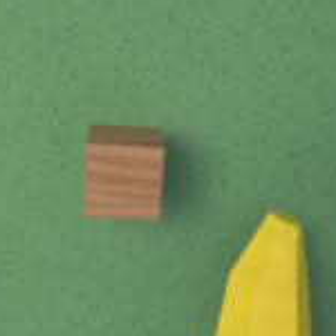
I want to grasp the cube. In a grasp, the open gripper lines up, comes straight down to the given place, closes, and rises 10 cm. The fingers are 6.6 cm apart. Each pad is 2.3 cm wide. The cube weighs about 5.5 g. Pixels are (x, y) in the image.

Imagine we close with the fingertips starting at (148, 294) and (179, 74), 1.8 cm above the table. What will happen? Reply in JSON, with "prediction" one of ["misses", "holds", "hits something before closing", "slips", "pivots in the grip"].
{"prediction": "holds"}
